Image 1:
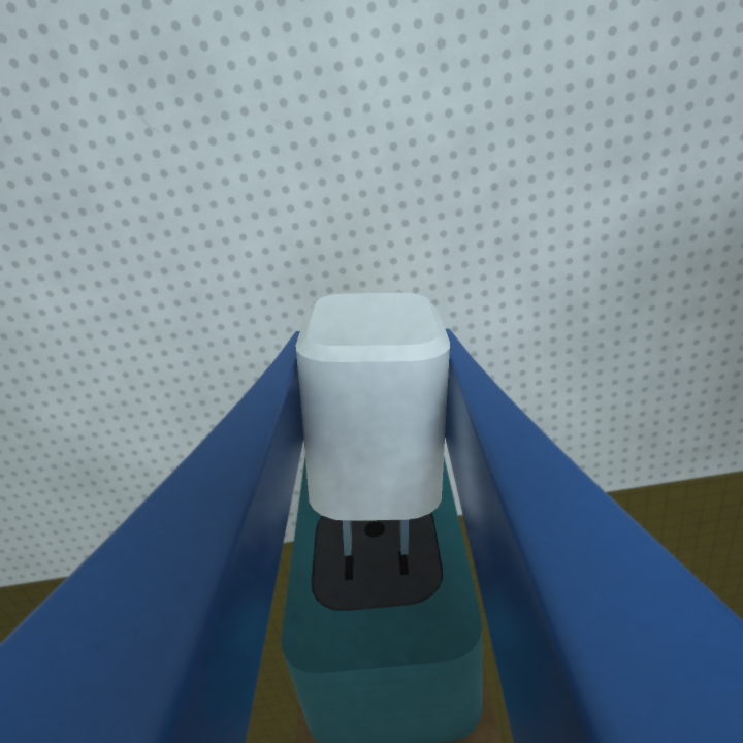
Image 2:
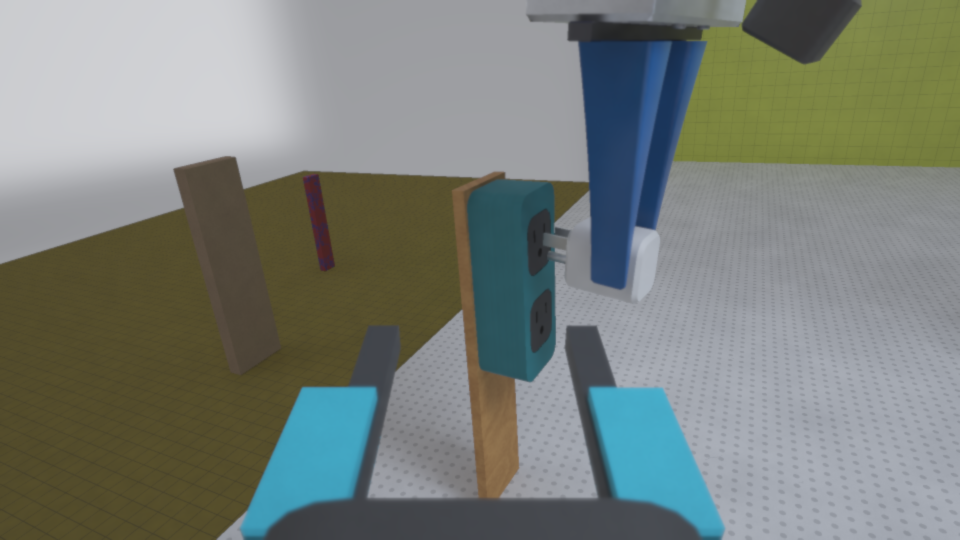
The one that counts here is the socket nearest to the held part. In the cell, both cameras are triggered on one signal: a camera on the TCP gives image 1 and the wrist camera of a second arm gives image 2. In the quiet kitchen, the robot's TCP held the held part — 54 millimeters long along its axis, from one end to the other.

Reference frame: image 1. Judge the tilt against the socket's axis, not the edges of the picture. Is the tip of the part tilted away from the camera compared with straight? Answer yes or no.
no
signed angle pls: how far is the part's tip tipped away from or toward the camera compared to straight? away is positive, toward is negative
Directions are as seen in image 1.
-4°
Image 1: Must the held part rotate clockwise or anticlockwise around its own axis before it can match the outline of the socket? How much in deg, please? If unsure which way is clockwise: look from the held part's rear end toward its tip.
anticlockwise, 1°
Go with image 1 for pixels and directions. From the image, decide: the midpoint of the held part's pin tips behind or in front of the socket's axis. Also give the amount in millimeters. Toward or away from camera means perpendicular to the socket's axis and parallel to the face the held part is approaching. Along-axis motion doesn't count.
behind, 0.5 mm
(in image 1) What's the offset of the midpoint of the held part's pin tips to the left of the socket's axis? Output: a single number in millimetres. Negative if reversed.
-0.7
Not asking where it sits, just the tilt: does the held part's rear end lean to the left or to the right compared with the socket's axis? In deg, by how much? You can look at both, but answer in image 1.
right, 6°
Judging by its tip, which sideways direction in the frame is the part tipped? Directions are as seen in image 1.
Left
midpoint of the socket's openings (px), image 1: (375, 547)
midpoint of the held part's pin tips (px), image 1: (375, 529)
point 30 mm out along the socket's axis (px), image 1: (360, 450)
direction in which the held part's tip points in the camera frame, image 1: [0.02, 0.90, 0.44]
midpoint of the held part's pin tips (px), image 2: (548, 244)
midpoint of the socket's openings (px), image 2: (539, 242)
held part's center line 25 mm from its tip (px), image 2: (593, 255)
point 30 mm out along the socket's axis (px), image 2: (594, 248)
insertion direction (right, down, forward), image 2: [-0.87, -0.14, 0.48]
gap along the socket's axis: 5.4 mm
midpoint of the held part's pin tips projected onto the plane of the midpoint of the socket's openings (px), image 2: (539, 243)
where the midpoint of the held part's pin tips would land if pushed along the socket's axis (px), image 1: (378, 545)
